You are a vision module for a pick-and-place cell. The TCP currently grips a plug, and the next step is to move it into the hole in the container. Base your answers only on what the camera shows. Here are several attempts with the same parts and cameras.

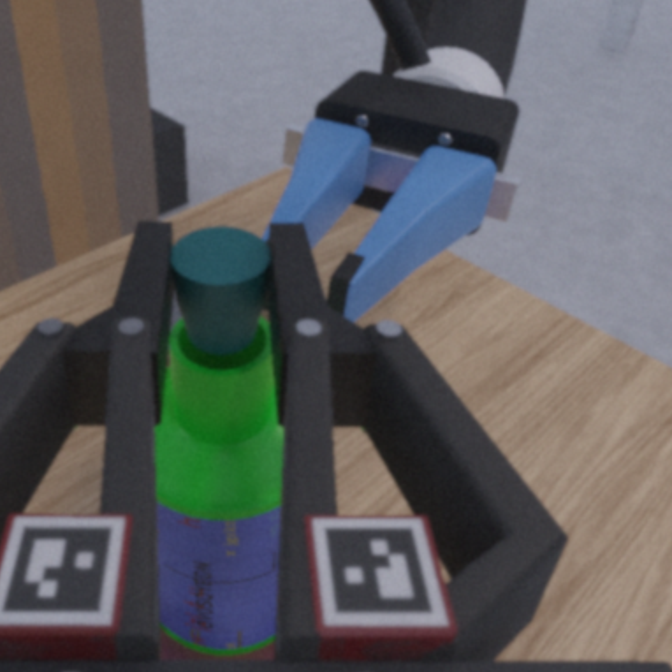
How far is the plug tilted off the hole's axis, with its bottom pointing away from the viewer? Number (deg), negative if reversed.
0
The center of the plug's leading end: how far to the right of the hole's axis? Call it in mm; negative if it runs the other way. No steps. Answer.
-0.1
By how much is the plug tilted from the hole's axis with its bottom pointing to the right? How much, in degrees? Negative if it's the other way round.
0

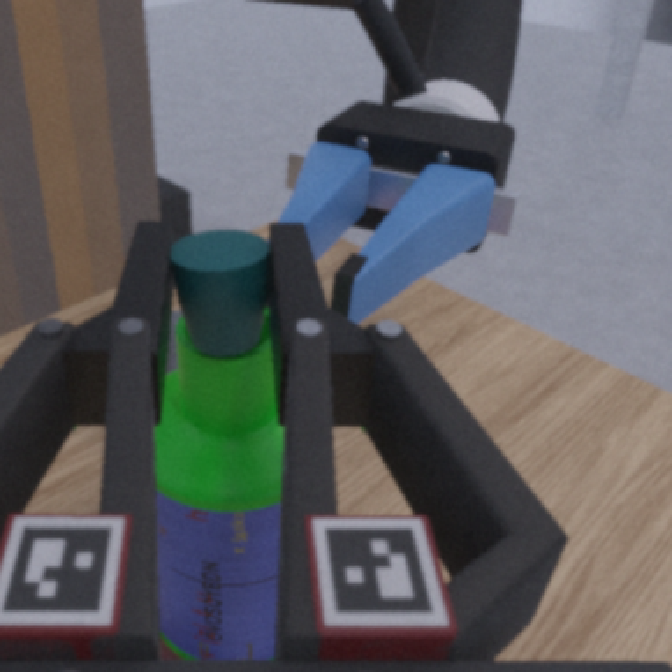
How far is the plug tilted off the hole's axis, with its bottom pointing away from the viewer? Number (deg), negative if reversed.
-5
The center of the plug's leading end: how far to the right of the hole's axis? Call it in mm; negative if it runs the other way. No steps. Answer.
-0.7
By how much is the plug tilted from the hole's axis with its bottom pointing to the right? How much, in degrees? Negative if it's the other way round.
2

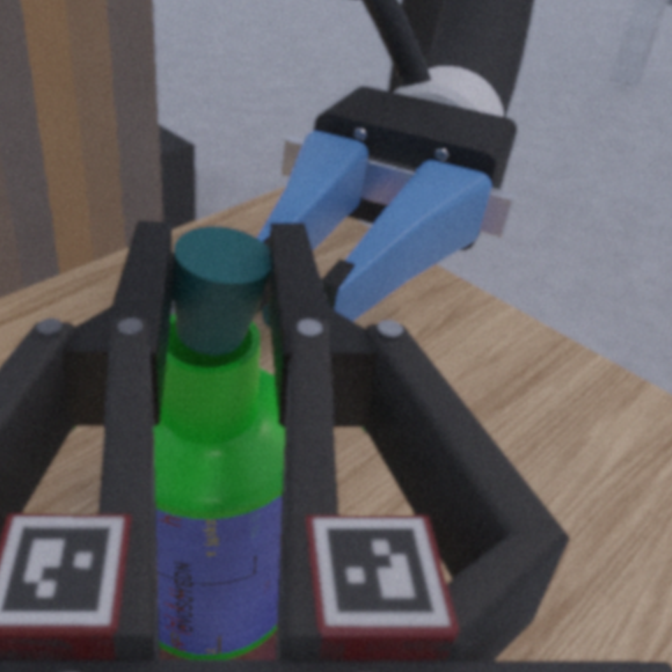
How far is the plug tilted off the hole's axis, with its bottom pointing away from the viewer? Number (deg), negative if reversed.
0
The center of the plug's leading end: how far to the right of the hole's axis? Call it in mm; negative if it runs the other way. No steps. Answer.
0.4
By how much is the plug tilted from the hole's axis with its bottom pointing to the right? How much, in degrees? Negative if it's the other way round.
-8
